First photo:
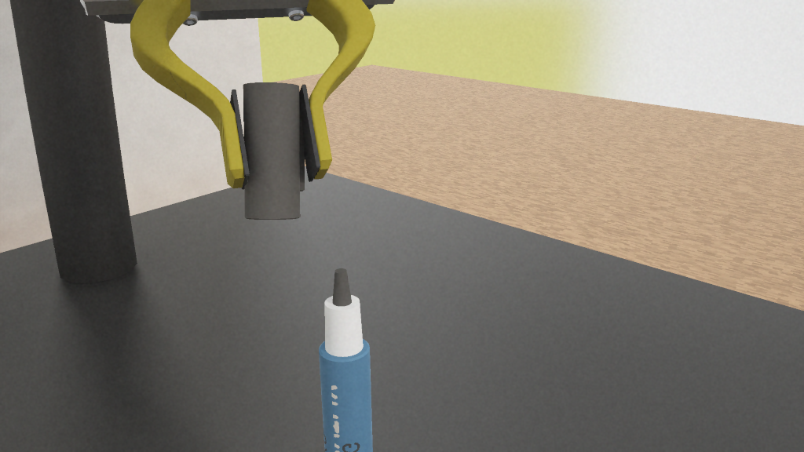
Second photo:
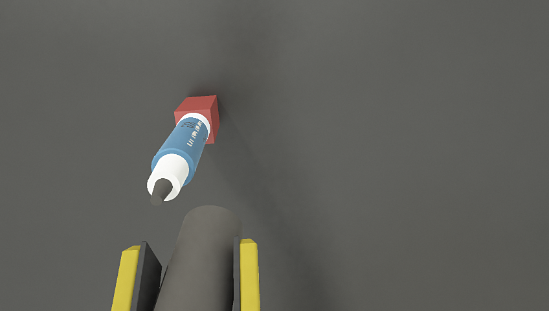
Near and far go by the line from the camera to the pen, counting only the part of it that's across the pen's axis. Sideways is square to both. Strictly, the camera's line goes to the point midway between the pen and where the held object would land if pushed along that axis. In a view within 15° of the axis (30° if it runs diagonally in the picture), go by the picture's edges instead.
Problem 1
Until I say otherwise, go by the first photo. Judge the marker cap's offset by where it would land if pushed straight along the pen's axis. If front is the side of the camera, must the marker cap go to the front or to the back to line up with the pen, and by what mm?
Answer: To the back, 5 mm.
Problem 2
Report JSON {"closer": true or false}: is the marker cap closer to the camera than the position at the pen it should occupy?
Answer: {"closer": true}
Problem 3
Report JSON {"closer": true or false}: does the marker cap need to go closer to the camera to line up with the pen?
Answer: {"closer": false}
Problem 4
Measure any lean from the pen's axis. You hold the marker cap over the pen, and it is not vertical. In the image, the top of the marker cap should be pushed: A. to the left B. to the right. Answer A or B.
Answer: A
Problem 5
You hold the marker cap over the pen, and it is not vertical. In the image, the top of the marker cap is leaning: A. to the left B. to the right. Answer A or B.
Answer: B
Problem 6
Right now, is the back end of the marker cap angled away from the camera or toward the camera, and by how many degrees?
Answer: Away from the camera, 16.8 degrees
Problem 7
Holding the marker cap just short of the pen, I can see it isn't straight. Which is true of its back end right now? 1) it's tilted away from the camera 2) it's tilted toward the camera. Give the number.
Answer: 1
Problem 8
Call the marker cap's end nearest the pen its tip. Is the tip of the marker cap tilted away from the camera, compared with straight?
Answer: No
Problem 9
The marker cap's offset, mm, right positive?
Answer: -19 mm
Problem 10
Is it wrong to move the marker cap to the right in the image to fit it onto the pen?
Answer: No
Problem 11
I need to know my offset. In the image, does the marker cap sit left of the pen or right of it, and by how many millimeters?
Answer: Left of it, 19 mm
